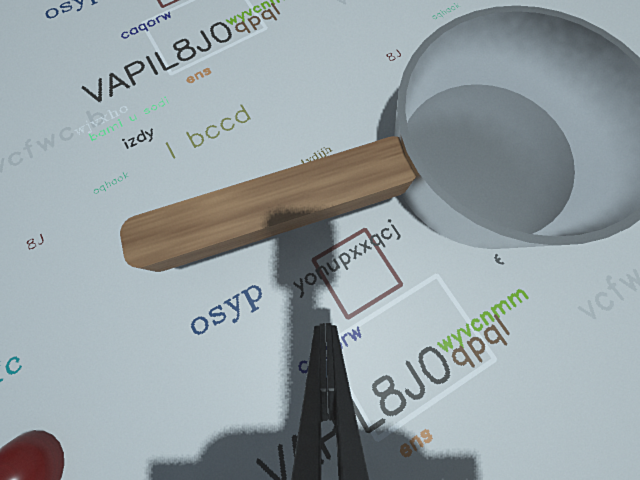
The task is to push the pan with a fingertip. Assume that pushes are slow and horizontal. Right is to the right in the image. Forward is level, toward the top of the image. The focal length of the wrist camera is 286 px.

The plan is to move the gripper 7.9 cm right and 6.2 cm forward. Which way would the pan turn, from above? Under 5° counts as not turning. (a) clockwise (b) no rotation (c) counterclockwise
c

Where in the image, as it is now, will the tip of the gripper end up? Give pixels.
[506, 186]

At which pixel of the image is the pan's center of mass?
[477, 152]
